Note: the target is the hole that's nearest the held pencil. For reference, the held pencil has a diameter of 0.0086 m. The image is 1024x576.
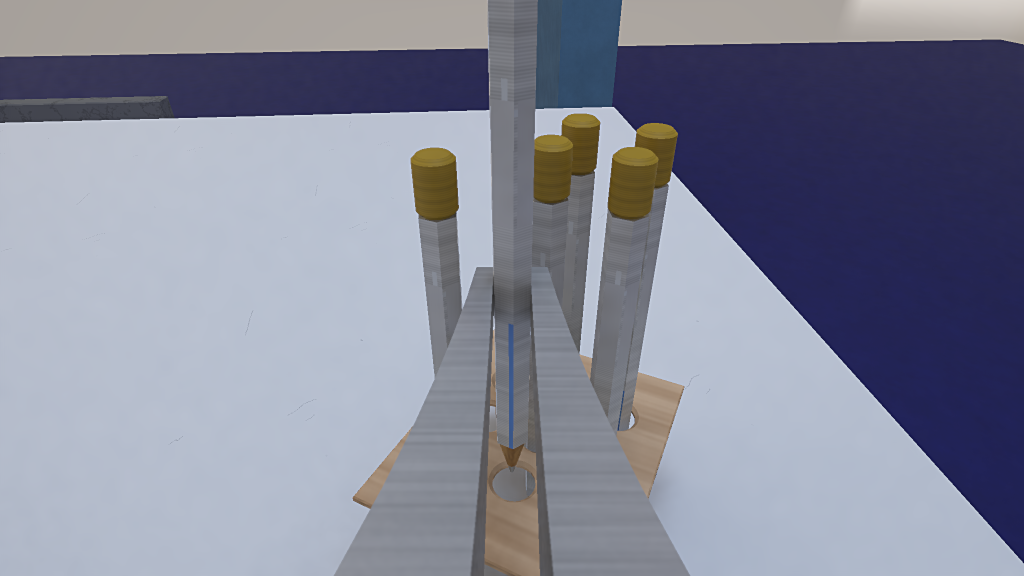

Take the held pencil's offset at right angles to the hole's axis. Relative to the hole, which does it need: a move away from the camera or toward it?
toward
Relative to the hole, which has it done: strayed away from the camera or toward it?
away
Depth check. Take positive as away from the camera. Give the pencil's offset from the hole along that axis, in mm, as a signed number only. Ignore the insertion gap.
+1.0
